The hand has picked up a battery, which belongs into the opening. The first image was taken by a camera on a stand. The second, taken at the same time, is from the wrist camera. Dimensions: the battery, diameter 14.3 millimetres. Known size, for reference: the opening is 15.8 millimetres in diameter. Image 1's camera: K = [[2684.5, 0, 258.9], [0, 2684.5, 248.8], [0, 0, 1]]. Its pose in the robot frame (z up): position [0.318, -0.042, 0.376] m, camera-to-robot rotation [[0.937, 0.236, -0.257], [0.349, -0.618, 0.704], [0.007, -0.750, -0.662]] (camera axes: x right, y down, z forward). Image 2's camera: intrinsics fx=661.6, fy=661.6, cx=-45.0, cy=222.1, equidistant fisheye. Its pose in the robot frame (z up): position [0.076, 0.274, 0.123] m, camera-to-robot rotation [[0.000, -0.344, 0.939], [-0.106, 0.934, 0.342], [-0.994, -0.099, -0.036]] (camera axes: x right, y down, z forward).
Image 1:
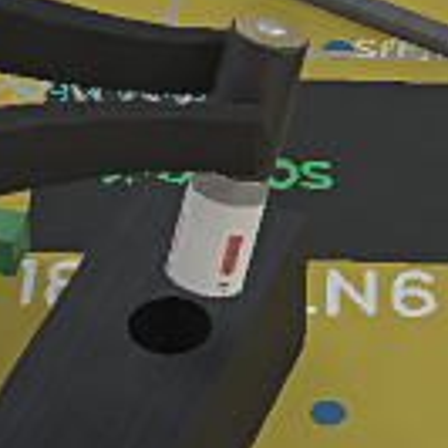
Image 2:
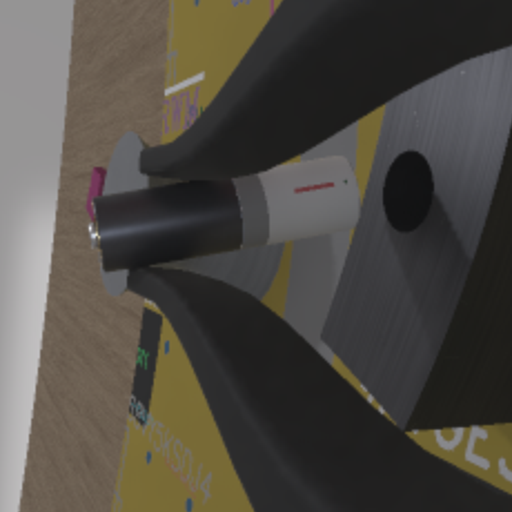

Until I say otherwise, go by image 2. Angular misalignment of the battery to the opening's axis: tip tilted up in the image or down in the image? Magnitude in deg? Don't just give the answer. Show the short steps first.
Tip at (346, 192)
50 mm back along its center line: (97, 235)
If it were straight, that would be at (103, 158)
The difference has a component of 81.0 px down in the image
At about 5.63 px/mm, that's 81.0 / 5.63 = 14.4 mm
Its back end leans asin(14.4 / 50) = 17° that way, so its tip points up in the image
Answer: 17° up

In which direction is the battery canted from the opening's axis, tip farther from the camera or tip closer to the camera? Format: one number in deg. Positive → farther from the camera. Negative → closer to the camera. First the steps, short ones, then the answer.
If it were straight, the battery would be seen about 55° from end-on
It's seen about 68° from end-on
Its back end leans 68 - 55 = 13° farther from the camera, so its tip points closer to the camera
Answer: -13

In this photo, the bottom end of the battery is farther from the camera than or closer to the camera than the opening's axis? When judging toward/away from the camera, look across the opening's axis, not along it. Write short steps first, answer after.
Image 2: tip at (346, 192), opening at (407, 191)
Image 1: tip at (203, 278), opening at (169, 325)
Let g be the gap along the axis, d the offset away from image 2's camera, and s the offset downward in image 2
s ≈ 2.0 mm
In image 2 it looks 12.1 mm out along the axis: 0.76 g + 0.65 d - 0.01 s = 12.1
In image 1 it looks 6.4 mm across the axis (right is positive): 0.98 d + 0.18 s = 6.4
Solving: g = 10.7 mm, d = 6.2 mm
Answer: Farther

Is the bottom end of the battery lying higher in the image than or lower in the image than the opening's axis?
Lower

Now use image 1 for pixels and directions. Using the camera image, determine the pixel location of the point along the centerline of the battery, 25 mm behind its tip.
(236, 158)

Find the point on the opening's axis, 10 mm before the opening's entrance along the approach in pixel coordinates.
(169, 285)

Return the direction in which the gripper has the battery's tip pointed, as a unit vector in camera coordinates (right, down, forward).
[-0.24, 0.87, 0.43]

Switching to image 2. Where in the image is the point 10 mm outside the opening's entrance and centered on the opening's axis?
(368, 184)

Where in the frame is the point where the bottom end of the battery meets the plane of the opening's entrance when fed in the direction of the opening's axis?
(387, 198)

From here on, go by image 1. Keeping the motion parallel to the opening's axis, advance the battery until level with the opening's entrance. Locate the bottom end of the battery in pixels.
(204, 321)
